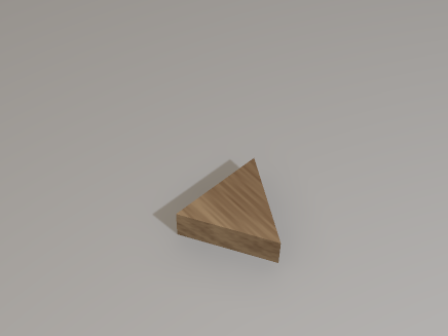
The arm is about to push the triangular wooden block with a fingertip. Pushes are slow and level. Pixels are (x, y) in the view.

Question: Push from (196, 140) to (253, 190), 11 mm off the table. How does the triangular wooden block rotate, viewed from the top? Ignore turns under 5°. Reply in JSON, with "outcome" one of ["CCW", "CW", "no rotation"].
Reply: {"outcome": "CW"}
